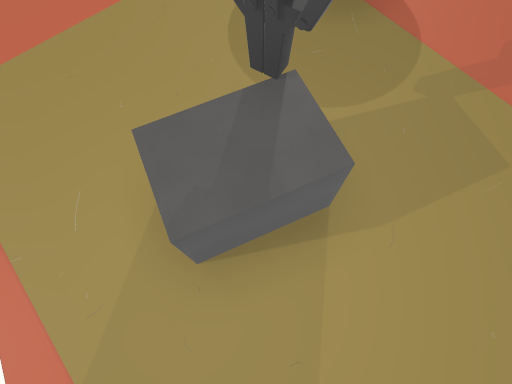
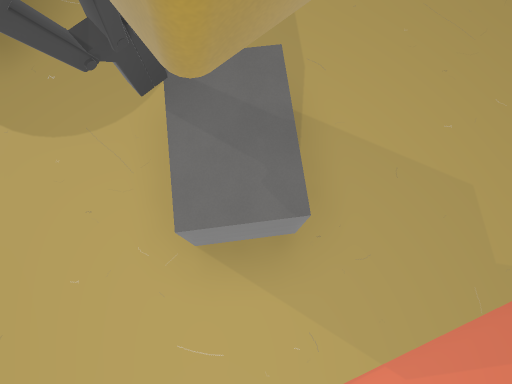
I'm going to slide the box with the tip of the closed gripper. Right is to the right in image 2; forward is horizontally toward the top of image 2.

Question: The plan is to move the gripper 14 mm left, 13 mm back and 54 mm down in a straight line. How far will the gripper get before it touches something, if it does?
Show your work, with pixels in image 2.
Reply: Path of the gripper's tip: (147, 78) to (148, 141)
Height above the table: 63 mm to 9 mm
After 1 mm, a finger hits the box at (167, 78).
Answer: About 1 mm
